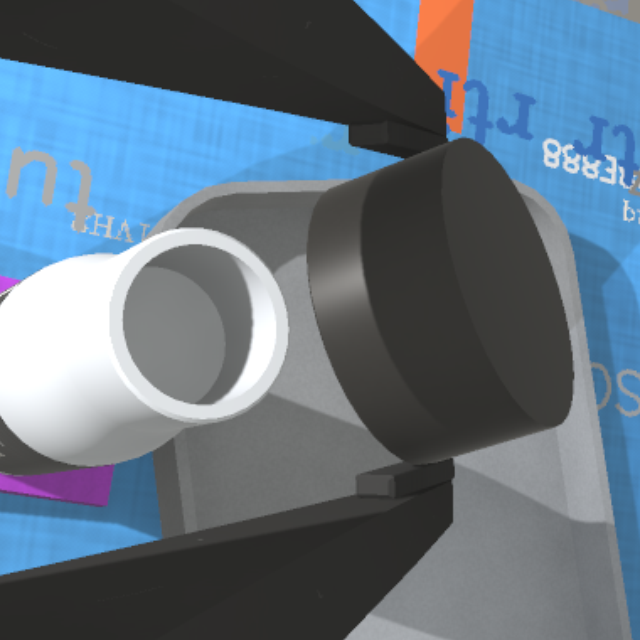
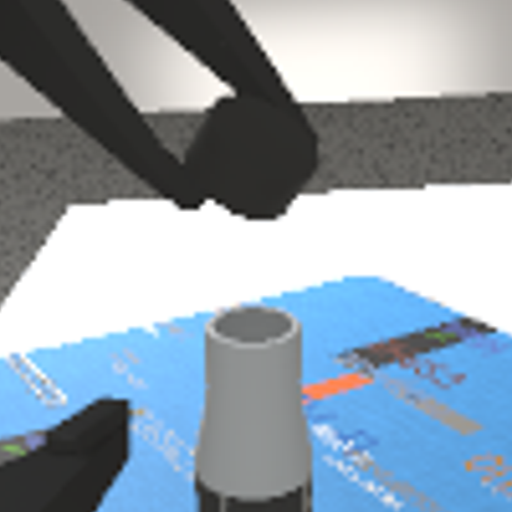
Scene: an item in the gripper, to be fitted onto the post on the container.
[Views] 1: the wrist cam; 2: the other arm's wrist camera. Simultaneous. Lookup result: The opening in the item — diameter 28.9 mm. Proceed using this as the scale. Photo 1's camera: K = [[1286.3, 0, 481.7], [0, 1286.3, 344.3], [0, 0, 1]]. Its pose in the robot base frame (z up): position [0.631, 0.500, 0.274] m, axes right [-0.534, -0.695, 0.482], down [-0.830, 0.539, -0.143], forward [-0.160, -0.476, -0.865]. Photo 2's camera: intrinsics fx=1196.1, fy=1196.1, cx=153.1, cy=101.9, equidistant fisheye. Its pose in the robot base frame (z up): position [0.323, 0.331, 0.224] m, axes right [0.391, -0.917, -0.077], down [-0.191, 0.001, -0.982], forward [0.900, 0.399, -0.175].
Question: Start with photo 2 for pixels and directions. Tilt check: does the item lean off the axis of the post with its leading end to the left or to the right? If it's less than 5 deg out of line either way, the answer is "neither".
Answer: Left
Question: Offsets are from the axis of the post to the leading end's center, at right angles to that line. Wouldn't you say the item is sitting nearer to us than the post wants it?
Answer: Yes
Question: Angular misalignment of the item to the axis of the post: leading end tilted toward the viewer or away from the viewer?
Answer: Away
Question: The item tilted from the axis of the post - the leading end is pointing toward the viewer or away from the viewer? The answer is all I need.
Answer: Away
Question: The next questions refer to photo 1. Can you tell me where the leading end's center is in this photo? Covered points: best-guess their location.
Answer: (385, 324)
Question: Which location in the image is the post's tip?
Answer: (202, 324)
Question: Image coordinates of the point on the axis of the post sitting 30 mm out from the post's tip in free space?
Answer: (298, 290)
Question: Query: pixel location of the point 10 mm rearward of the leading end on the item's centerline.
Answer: (465, 297)
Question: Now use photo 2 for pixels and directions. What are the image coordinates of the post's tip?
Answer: (252, 324)
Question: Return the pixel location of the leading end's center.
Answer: (237, 177)
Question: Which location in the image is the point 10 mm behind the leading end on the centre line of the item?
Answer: (255, 151)
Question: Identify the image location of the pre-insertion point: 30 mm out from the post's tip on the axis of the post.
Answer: (251, 227)
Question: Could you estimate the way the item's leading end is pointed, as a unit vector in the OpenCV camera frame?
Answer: [-0.43, 0.72, 0.54]
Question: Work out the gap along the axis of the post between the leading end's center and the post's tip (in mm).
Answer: 46.7
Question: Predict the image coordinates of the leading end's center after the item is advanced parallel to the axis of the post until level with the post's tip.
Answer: (239, 333)
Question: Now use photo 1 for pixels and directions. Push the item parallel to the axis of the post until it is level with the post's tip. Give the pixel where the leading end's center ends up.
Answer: (217, 369)
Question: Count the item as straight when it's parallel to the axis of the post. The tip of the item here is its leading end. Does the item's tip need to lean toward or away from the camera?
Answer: It needs to lean away from the camera.
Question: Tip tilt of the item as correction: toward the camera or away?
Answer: As correction, the tip should be tilted 35° away from the camera.
